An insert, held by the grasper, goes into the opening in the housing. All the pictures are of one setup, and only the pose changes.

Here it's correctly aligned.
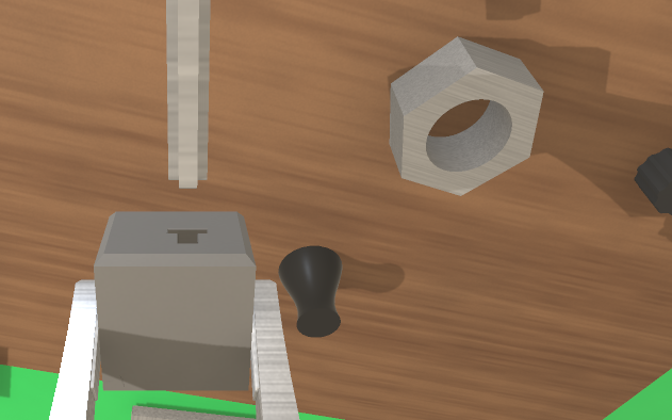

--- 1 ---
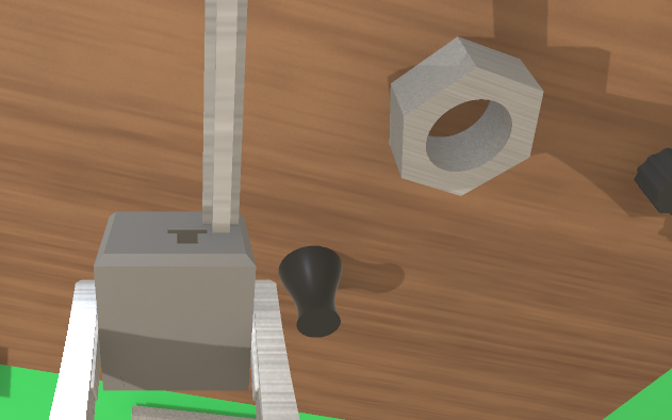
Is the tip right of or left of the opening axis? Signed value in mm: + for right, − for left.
7
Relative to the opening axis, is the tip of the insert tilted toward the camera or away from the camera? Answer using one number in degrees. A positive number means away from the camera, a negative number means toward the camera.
-3
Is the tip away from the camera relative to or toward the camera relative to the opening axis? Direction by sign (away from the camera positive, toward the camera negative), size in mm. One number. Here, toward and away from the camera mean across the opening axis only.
4
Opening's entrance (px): (187, 235)
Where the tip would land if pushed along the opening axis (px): (220, 229)

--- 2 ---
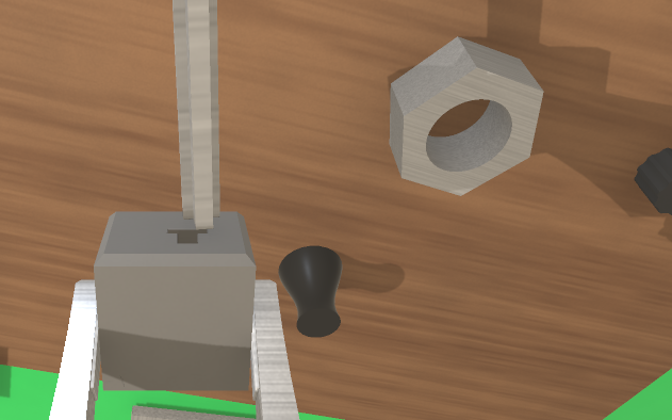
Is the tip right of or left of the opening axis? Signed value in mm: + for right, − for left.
3
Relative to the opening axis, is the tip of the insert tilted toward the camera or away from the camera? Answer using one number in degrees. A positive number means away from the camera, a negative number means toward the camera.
4
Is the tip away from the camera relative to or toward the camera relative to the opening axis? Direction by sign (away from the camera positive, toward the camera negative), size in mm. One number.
3
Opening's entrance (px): (187, 235)
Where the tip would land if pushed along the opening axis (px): (202, 231)

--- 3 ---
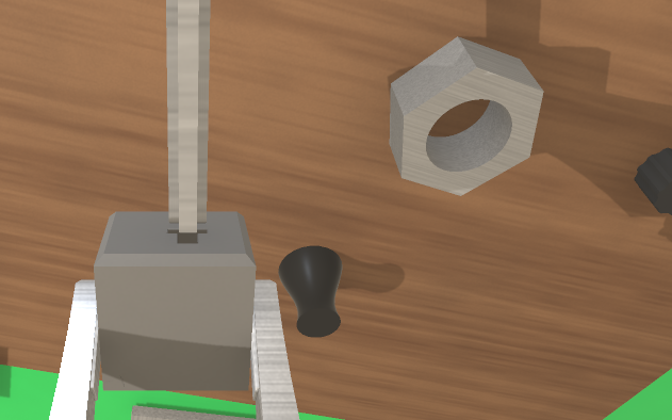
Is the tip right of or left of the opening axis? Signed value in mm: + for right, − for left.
0
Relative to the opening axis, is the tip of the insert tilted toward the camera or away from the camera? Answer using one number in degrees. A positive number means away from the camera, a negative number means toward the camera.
0
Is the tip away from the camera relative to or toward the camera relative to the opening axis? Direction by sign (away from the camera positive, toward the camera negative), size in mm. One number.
0
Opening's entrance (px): (187, 235)
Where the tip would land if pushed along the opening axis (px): (187, 235)

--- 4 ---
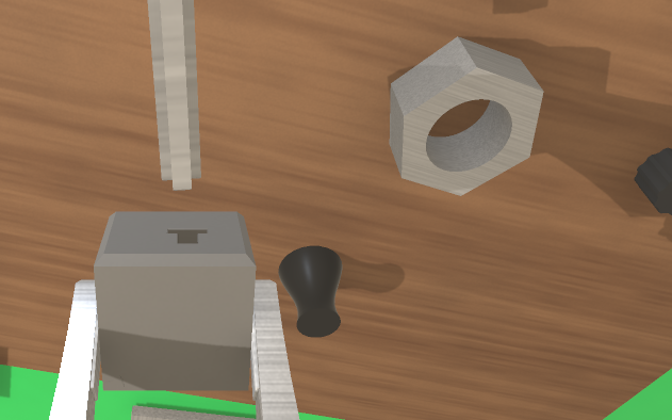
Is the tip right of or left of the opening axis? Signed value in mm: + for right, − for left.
-1
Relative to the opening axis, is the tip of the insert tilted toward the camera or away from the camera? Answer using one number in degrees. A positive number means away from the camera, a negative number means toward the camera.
4
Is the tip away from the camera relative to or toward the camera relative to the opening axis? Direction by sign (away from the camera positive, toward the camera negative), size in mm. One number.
-3
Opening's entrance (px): (187, 235)
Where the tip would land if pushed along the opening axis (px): (182, 240)

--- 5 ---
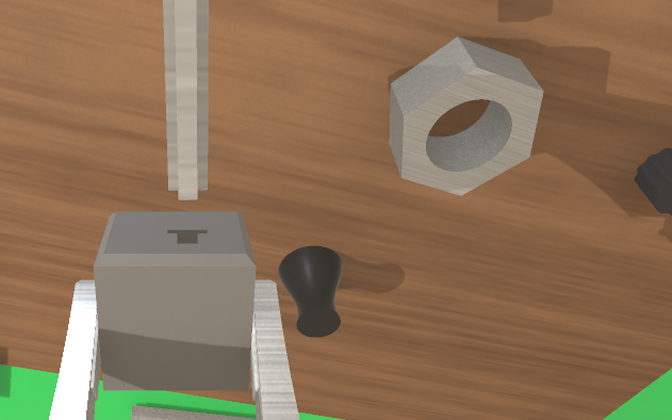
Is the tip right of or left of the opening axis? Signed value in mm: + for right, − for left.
0
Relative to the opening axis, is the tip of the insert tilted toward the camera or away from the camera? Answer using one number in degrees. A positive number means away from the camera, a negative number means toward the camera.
1
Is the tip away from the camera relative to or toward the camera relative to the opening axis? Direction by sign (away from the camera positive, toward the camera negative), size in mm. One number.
-3
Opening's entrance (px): (187, 235)
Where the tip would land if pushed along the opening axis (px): (187, 240)

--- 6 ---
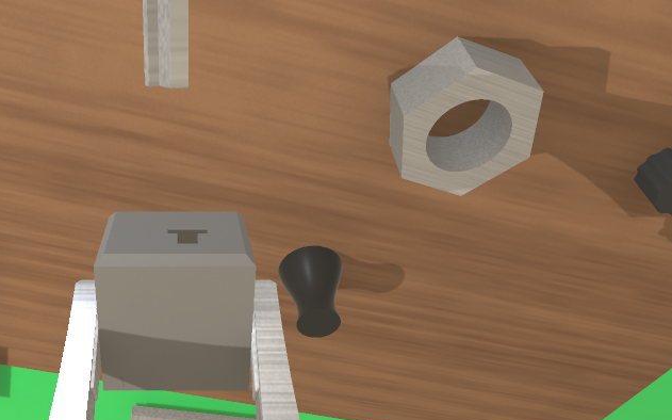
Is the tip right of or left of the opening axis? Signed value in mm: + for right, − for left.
-3
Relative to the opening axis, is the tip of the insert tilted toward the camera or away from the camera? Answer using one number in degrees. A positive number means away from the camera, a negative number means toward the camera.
-3
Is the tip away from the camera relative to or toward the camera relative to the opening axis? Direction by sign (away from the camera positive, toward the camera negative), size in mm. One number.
6
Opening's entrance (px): (187, 235)
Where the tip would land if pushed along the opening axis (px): (172, 225)

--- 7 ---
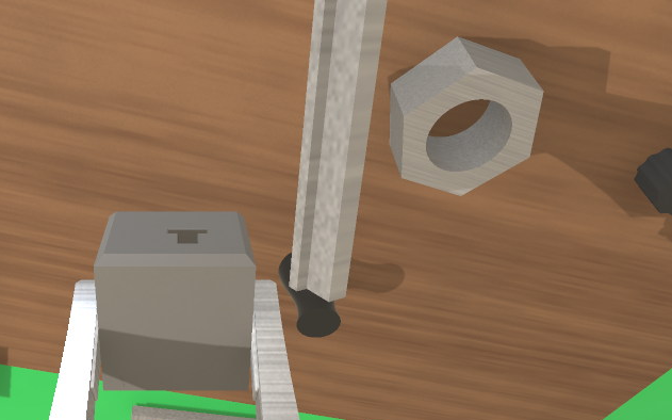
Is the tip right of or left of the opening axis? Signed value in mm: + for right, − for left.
25
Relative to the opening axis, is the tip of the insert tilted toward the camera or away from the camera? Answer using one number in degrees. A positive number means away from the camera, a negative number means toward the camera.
0
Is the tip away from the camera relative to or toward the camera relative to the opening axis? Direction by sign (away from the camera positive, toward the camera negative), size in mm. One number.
-24
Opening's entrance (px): (187, 235)
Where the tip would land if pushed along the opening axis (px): (321, 293)
